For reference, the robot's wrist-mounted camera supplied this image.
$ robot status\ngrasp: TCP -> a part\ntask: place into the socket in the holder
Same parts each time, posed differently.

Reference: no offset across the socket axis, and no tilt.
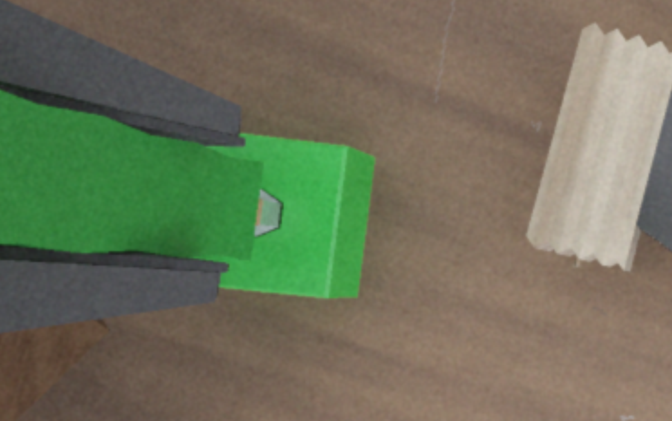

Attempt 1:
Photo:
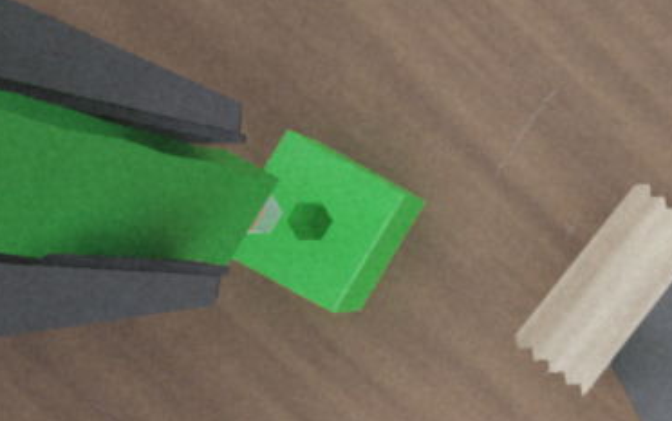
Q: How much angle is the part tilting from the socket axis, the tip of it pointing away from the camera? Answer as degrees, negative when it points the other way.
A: 0

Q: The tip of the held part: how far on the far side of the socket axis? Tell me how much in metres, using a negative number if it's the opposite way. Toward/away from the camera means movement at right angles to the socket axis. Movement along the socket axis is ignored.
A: -0.0001

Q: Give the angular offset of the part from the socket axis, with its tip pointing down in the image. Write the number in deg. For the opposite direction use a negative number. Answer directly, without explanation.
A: 0
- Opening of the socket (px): (309, 221)
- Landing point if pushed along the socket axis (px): (310, 221)

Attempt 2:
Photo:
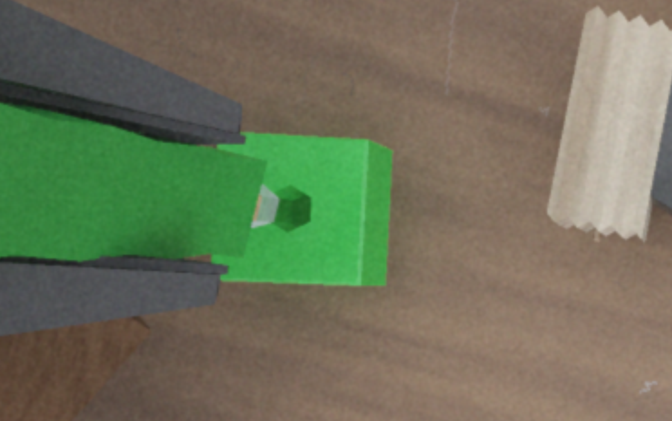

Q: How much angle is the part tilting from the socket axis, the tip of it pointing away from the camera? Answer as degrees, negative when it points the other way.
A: 1

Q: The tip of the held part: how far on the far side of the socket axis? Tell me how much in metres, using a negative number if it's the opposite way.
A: 0.0018

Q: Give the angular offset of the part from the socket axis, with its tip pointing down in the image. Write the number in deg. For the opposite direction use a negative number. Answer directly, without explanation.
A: -2
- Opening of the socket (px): (288, 208)
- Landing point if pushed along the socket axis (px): (274, 209)

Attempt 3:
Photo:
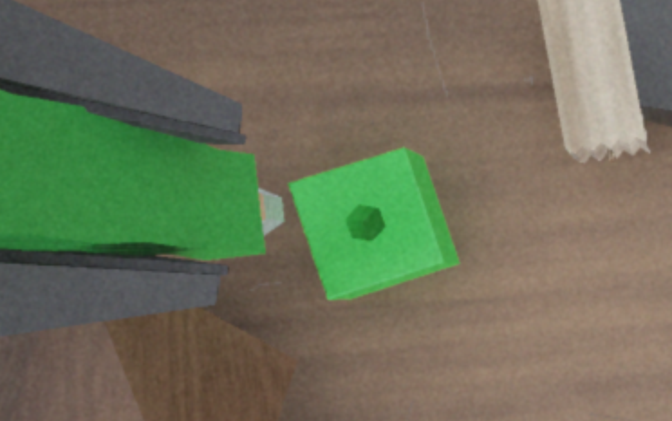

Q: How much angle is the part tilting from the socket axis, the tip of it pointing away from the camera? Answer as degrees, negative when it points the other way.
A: -1

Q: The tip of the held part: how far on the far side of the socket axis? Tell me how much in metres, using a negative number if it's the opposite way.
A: 0.0021

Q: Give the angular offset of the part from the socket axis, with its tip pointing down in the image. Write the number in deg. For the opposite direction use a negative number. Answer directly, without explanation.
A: 0
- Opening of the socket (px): (365, 222)
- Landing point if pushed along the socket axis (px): (351, 226)
